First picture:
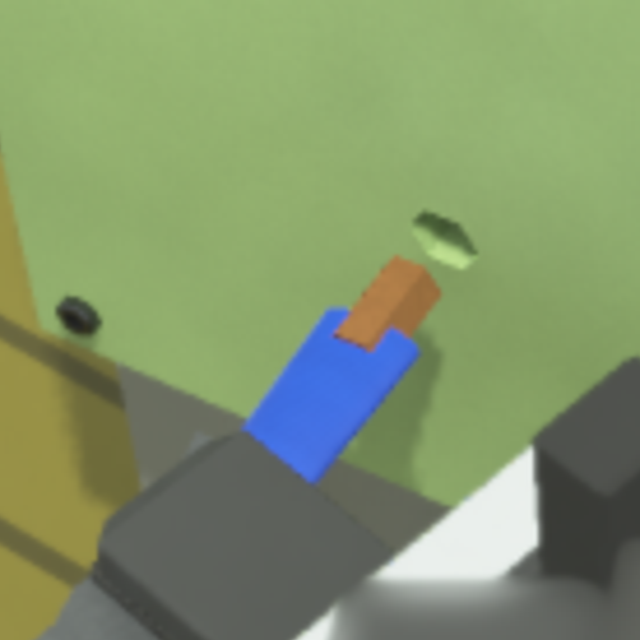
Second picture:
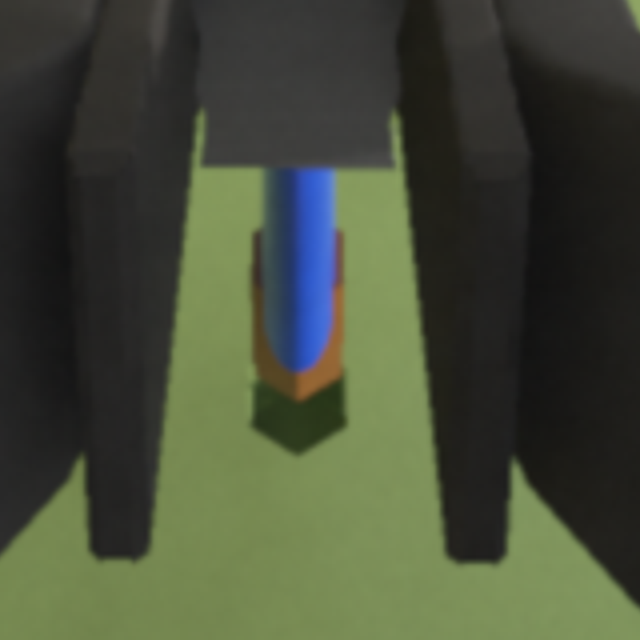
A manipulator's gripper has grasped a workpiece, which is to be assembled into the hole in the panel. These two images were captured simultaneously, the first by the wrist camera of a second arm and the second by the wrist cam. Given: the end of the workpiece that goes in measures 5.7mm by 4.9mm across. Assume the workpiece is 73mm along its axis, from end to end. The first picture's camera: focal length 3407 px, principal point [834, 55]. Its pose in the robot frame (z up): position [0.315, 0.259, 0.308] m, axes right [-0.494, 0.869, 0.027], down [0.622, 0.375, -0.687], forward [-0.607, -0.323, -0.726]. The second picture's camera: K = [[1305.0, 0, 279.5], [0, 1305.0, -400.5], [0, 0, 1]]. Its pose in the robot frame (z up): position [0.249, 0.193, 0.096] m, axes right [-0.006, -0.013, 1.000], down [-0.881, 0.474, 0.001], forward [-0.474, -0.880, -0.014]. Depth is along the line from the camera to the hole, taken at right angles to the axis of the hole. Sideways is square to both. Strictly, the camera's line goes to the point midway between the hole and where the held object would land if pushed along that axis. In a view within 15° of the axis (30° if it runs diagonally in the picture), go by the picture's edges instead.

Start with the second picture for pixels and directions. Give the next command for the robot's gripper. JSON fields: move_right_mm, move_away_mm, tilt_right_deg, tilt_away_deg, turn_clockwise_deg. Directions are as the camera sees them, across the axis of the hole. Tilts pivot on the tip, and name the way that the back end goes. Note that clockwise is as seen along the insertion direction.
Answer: {"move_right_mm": 0.0, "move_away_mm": 0.0, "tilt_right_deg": 0, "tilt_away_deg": 0, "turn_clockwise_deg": 0}

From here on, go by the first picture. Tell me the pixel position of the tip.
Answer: [413, 280]

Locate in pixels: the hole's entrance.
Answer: [443, 239]

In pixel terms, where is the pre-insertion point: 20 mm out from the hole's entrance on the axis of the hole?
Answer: [310, 414]

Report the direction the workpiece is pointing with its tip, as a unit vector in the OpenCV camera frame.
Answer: [0.44, -0.64, 0.62]

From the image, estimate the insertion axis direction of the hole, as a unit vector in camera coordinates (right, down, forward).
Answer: [0.44, -0.64, 0.62]

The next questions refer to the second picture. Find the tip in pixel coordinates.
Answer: [297, 351]

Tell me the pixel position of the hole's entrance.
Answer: [297, 396]

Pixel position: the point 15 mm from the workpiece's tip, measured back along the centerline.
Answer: [297, 188]

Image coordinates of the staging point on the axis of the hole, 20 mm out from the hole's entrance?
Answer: [297, 186]

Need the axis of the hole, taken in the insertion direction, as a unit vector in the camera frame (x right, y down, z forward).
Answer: [0.01, 0.85, 0.52]

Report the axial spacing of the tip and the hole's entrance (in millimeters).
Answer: 5

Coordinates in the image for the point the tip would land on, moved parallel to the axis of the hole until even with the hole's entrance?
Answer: [297, 396]

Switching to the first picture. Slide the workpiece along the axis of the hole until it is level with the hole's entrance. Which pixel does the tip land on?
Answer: [443, 239]
